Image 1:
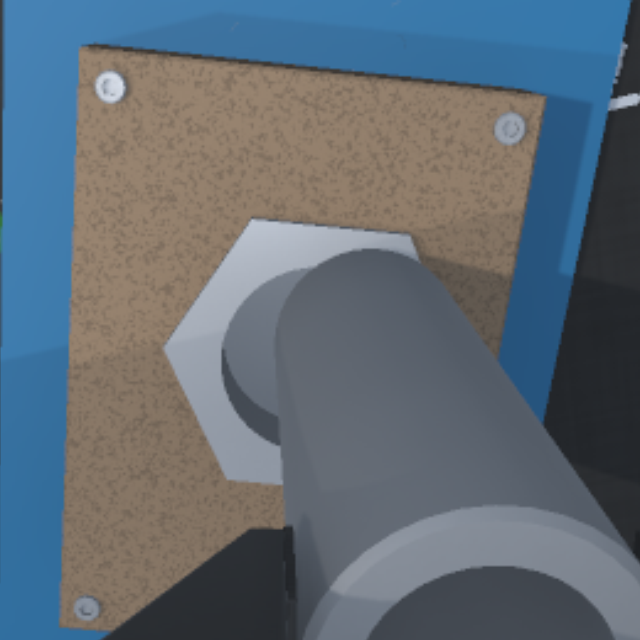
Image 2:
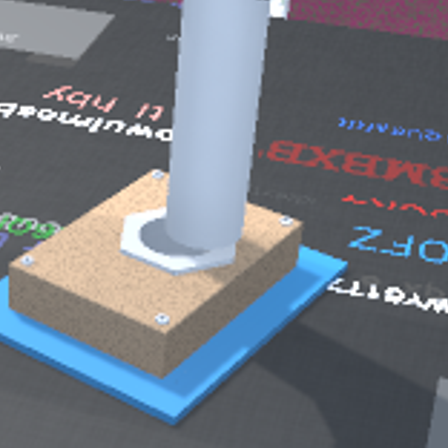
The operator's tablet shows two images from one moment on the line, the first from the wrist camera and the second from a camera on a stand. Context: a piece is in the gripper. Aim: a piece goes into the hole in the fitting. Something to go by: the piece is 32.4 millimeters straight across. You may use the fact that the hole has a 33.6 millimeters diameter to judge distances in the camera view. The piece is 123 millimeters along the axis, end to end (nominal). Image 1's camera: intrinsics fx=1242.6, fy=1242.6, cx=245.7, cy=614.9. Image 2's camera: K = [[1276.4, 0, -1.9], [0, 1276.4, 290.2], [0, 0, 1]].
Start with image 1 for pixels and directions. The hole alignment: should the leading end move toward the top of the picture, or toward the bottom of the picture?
Down
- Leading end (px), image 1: [367, 344]
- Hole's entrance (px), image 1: [314, 363]
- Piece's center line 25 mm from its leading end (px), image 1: [380, 381]
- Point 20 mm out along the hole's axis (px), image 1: [319, 393]
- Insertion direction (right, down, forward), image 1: [0.01, -0.44, 0.90]
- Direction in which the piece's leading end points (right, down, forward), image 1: [0.01, -0.43, 0.90]
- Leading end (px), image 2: [203, 229]
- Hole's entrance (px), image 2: [178, 236]
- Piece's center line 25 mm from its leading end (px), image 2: [208, 176]
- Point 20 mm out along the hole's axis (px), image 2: [182, 194]
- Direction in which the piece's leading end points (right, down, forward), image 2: [0.00, 0.83, 0.55]
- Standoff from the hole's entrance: 4.3 mm
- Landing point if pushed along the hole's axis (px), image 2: [202, 237]
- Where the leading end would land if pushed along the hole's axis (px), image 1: [365, 338]
